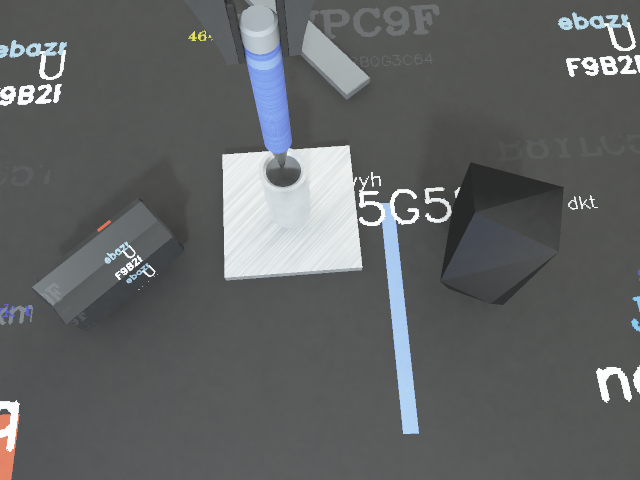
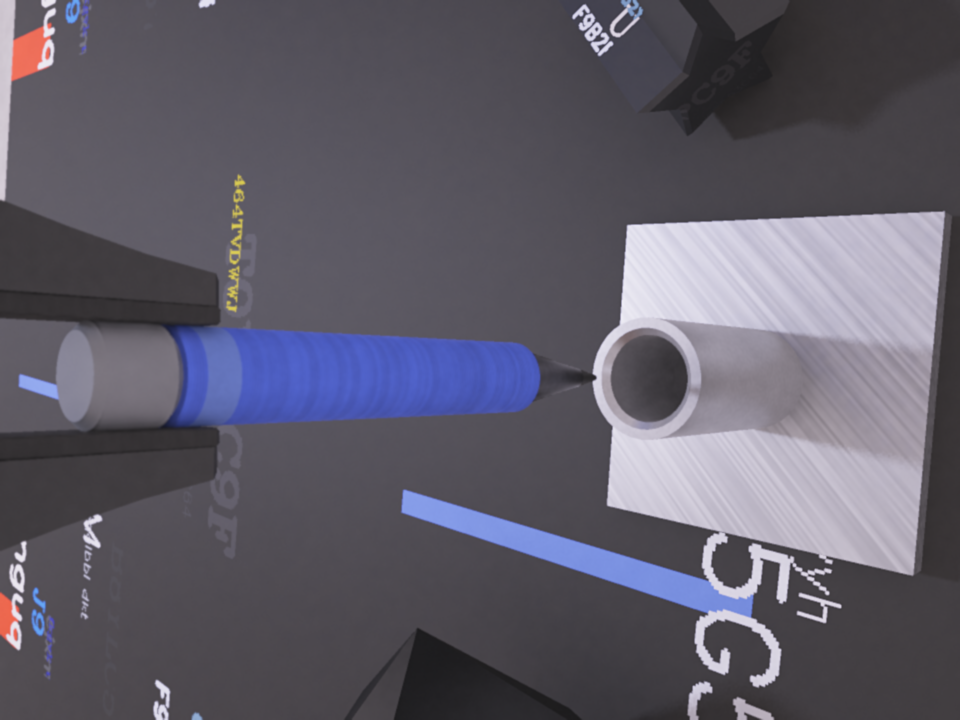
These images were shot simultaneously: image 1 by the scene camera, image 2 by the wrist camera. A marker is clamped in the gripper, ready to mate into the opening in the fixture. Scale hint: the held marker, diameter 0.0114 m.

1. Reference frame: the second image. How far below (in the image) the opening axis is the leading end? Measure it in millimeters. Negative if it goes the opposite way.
0
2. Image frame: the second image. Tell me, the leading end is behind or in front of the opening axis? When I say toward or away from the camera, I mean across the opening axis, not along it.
Behind
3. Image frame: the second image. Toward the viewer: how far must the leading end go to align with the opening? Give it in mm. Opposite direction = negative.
+4
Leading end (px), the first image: (282, 167)
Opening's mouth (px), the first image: (283, 169)
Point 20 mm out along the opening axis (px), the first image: (279, 149)
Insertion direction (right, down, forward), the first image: [0.01, 0.32, 0.95]
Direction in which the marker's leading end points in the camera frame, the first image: [0.01, 0.32, 0.95]
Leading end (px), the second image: (594, 377)
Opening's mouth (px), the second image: (644, 378)
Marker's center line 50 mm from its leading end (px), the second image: (393, 376)
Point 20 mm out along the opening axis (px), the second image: (584, 378)
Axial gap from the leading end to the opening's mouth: 11 mm
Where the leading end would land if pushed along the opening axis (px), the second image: (625, 377)
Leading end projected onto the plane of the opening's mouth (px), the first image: (284, 177)
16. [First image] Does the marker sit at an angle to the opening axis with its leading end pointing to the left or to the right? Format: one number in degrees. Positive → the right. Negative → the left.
0
